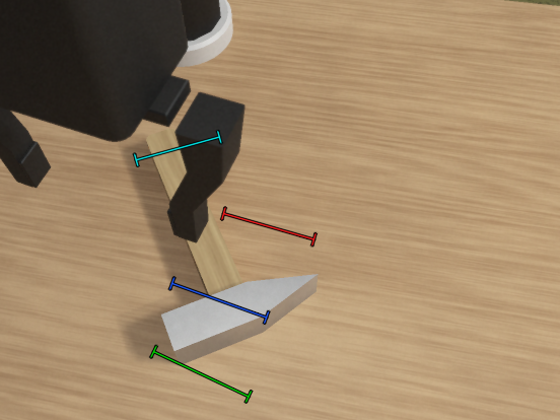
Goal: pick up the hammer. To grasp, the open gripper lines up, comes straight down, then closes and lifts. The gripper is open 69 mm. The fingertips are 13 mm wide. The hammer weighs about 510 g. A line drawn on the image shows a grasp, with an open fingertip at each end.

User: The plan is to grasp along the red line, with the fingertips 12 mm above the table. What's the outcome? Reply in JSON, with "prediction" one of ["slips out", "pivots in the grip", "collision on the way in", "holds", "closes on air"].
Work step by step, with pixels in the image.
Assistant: Open fingertips: (223, 213) and (313, 239)
Way in: a finger hits the hammer at (211, 212).
Answer: {"prediction": "collision on the way in"}
